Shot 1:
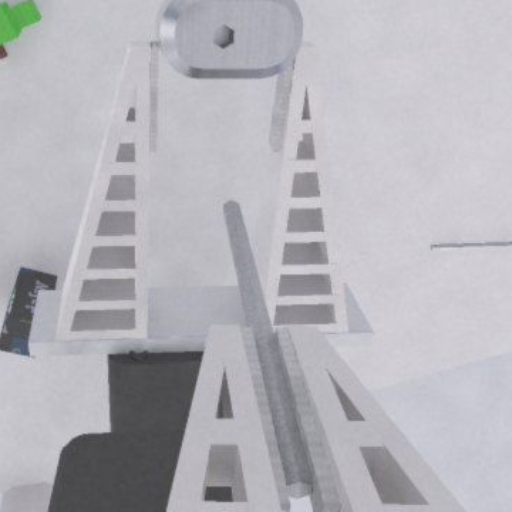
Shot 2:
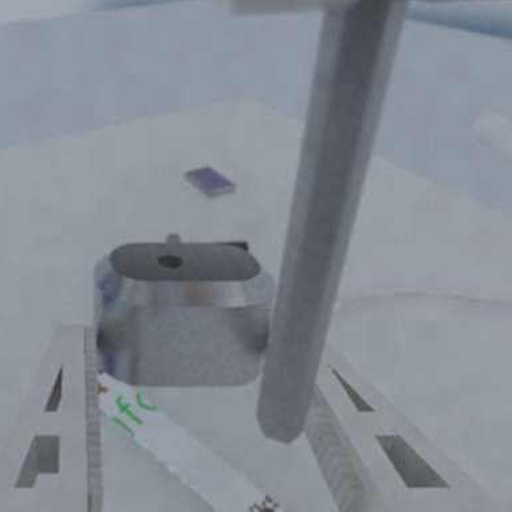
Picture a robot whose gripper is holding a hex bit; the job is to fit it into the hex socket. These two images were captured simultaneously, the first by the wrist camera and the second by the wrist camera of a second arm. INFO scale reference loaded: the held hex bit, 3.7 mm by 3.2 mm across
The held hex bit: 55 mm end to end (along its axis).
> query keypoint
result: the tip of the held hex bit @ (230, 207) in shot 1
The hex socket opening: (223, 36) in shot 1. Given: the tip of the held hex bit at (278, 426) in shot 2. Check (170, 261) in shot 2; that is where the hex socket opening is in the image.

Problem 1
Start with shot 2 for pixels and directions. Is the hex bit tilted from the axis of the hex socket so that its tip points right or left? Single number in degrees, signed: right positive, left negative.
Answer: 1
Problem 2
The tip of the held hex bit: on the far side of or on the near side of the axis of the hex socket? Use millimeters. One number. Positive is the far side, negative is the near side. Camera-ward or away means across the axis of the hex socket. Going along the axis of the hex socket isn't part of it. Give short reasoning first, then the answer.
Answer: Shot 2: tip at (278, 426), hex socket at (170, 261)
Shot 1: tip at (230, 207), hex socket at (223, 36)
Let g be the gap along the axis, d the offset away from shot 2's camera, and s the offset to the right in shot 2
s ≈ 12.7 mm
In shot 2 it looks -12.6 mm out along the axis: 0.88 g + 0.47 d - 0.05 s = -12.6
In shot 1 it looks 27.8 mm across the axis (down is positive): -0.99 d - 0.17 s = 27.8
Solving: g = 2.6 mm, d = -30.3 mm
Answer: -30.3
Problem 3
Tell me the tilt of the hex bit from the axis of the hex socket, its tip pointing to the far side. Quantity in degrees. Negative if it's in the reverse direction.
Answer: 9
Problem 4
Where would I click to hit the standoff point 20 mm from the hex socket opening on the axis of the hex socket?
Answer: (180, 130)
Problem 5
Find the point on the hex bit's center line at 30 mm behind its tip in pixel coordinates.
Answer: (352, 67)
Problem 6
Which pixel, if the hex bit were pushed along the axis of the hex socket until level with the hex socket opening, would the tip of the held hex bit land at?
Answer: (274, 449)
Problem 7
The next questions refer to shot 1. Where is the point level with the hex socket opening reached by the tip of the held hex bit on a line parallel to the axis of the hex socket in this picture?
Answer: (228, 201)
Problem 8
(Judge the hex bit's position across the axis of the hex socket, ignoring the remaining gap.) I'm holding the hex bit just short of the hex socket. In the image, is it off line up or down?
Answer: down
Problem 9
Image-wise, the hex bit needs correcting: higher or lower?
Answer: Higher
